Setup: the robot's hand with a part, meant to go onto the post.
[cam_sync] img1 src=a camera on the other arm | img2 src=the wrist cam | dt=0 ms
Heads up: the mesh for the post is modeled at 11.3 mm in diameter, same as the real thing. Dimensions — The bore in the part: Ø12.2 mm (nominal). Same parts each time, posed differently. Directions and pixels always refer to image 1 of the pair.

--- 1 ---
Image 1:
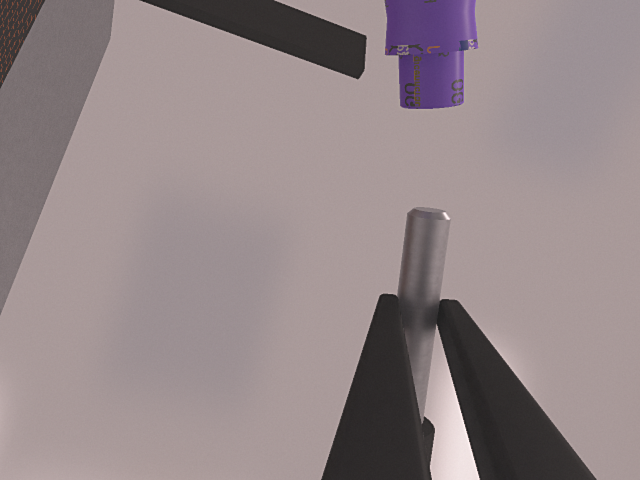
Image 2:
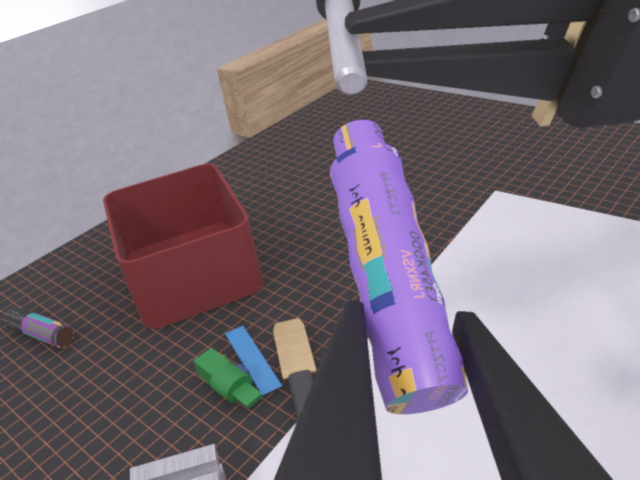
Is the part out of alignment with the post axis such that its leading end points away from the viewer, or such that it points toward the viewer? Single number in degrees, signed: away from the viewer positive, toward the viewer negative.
9

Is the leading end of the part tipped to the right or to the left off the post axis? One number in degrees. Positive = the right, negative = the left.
8

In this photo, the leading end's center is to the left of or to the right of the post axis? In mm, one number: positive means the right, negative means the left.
-2.9

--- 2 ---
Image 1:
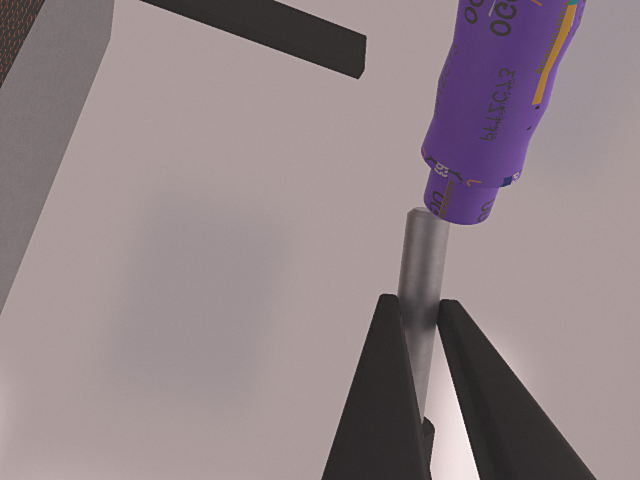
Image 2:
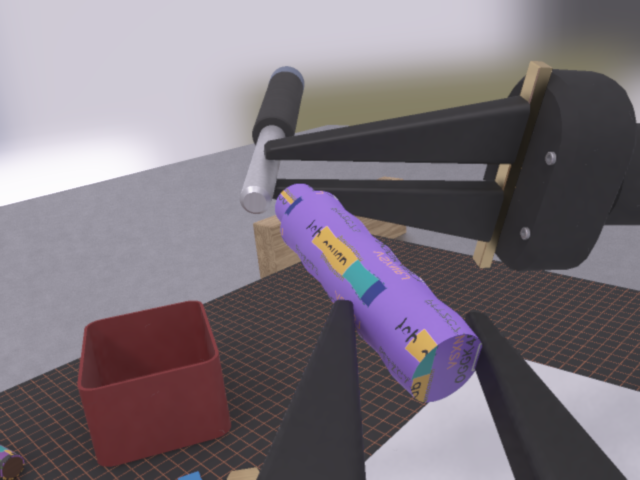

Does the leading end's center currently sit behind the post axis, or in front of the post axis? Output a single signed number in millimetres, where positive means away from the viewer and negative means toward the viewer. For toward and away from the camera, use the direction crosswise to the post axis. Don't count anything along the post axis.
-13.4

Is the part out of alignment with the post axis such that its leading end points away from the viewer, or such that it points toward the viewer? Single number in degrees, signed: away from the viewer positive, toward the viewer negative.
28

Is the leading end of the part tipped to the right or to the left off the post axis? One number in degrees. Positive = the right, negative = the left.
-7

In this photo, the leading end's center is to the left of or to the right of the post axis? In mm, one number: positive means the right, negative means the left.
6.2

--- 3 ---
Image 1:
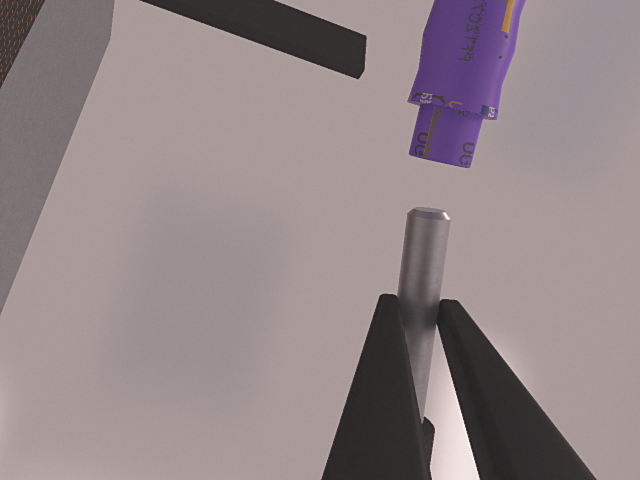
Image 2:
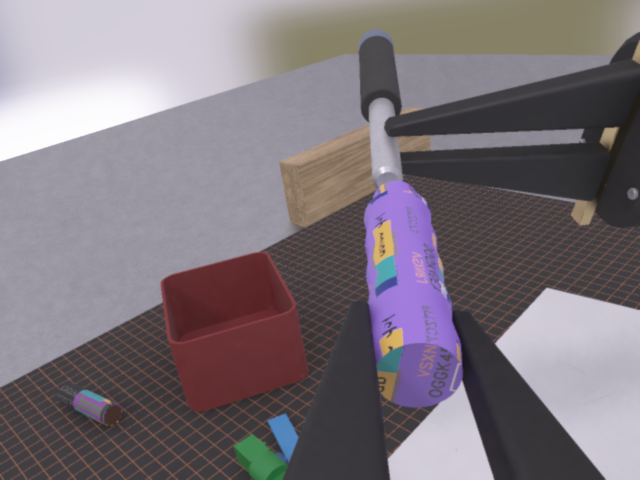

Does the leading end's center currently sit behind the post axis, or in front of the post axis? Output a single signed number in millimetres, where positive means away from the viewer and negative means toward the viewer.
-1.8

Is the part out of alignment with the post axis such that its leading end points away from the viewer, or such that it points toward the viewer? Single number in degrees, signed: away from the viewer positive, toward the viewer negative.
-2

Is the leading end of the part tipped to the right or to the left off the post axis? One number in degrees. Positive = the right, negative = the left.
-6

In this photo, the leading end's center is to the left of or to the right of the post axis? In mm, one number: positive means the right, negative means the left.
0.7

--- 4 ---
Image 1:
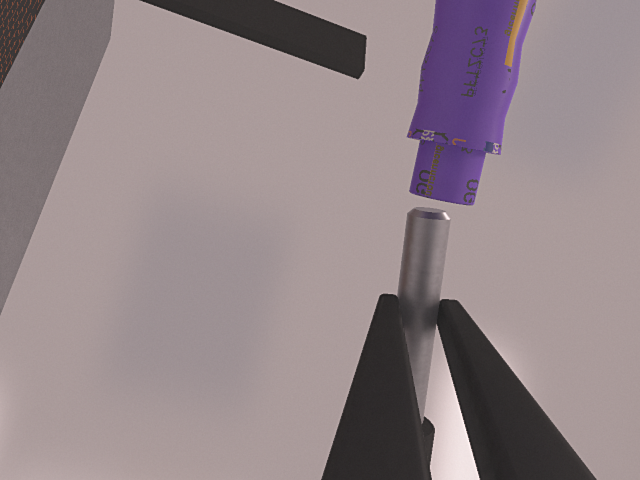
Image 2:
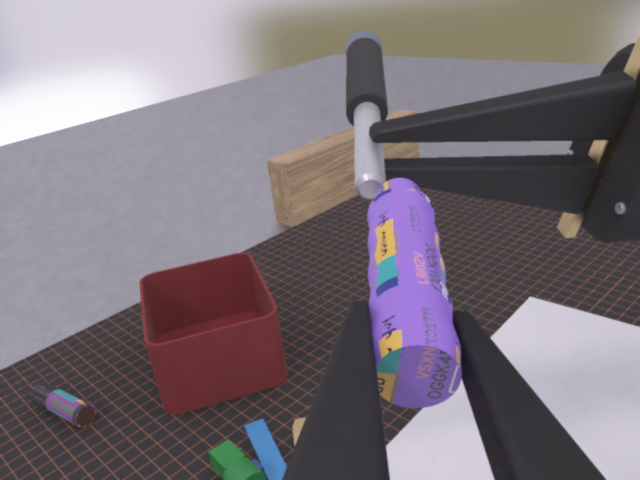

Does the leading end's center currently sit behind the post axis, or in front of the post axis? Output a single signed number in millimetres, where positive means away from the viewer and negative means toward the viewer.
-9.6

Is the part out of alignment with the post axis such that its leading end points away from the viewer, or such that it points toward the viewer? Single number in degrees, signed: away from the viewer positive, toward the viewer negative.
-3

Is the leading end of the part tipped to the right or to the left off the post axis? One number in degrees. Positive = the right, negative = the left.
-5

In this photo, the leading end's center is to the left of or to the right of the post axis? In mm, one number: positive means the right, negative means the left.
2.4
